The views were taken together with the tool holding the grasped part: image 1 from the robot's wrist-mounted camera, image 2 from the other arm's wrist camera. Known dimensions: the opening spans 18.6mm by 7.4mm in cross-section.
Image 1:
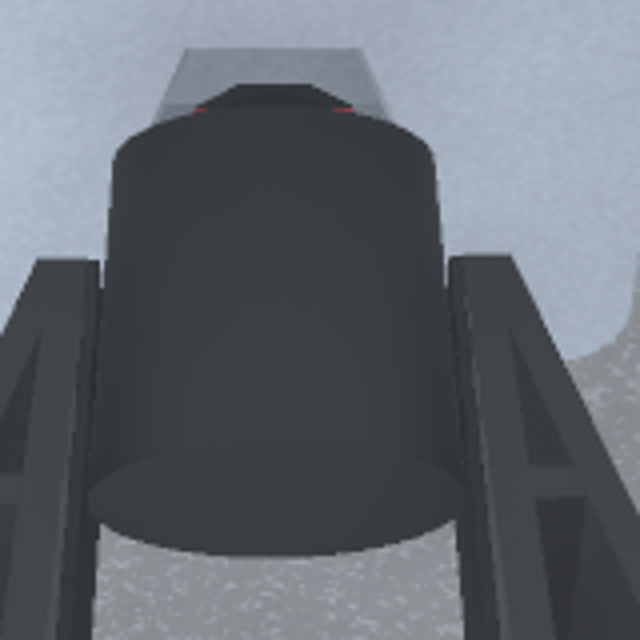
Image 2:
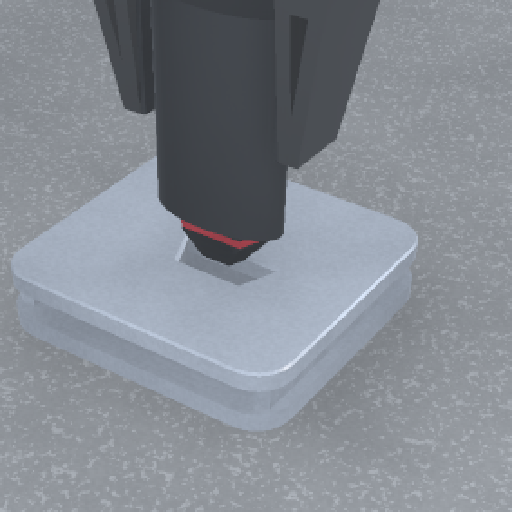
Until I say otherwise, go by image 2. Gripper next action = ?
It's lined up and straight, so slide it straight in.

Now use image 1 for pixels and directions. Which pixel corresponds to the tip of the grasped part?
(273, 98)

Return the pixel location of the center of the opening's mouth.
(273, 92)

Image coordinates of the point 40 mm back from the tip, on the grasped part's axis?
(277, 482)

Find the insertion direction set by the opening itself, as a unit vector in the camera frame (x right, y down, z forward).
[-0.03, -0.69, 0.72]

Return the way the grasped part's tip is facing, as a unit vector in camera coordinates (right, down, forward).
[-0.03, -0.69, 0.72]

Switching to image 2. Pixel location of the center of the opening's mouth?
(220, 261)

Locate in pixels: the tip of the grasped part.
(220, 257)

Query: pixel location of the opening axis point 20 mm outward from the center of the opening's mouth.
(220, 147)

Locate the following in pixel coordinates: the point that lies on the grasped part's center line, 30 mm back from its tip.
(220, 78)

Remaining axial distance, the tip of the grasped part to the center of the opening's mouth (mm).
0.8 mm

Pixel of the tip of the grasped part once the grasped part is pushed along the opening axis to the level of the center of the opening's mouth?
(220, 261)

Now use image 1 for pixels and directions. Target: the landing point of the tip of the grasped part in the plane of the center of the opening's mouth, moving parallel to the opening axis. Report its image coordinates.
(273, 92)
